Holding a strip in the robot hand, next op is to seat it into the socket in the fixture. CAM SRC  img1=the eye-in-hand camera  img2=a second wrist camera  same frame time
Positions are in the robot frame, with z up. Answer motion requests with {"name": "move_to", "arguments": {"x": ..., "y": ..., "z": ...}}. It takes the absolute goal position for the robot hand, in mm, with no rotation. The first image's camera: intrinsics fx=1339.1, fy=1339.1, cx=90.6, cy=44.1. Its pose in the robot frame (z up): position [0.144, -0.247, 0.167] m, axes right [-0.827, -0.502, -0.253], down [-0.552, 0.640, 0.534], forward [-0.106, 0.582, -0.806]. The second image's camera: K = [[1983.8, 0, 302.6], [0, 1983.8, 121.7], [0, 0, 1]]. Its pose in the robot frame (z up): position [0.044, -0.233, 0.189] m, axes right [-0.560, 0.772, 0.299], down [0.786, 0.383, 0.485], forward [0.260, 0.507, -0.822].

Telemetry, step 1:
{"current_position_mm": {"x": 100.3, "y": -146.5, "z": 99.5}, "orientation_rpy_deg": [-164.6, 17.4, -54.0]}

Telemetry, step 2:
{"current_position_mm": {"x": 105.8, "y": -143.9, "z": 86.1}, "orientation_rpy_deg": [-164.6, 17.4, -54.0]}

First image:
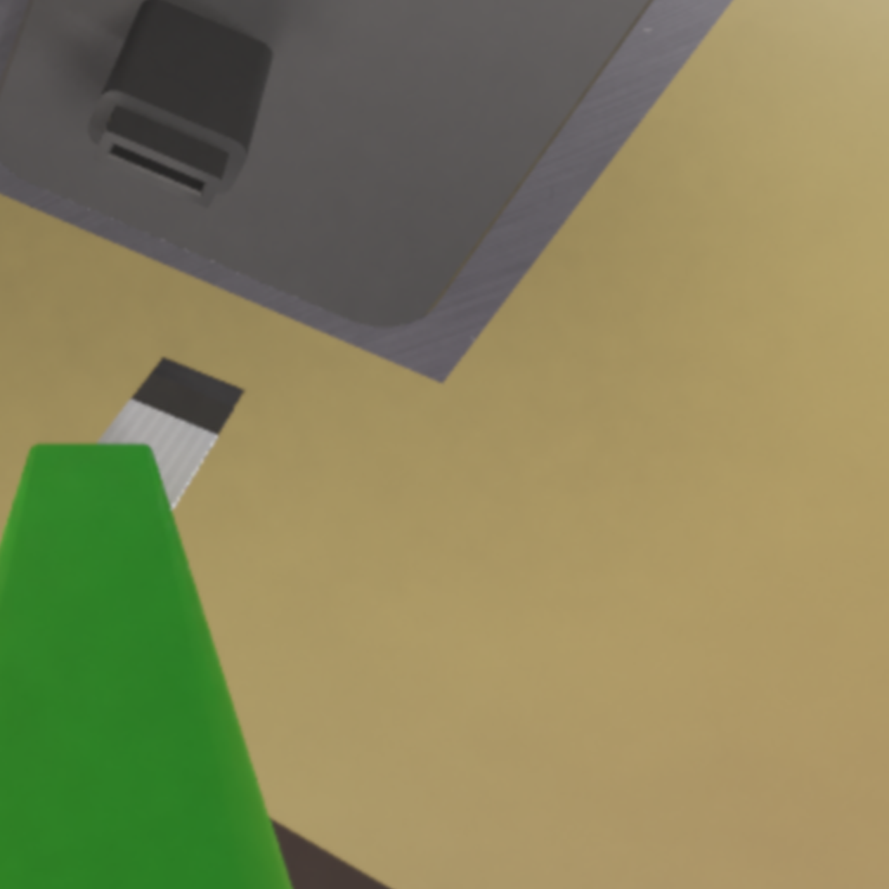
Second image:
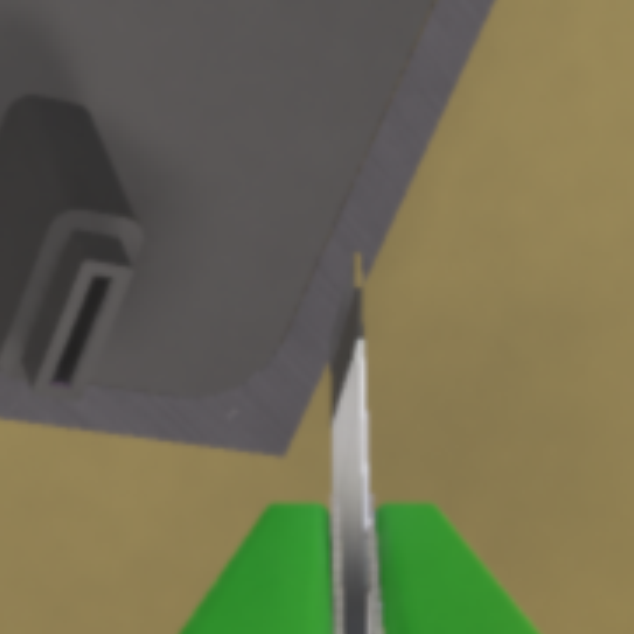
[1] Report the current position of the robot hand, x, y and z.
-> {"x": 105.8, "y": -143.9, "z": 86.1}
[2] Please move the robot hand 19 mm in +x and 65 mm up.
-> {"name": "move_to", "arguments": {"x": 124.8, "y": -143.9, "z": 151.1}}
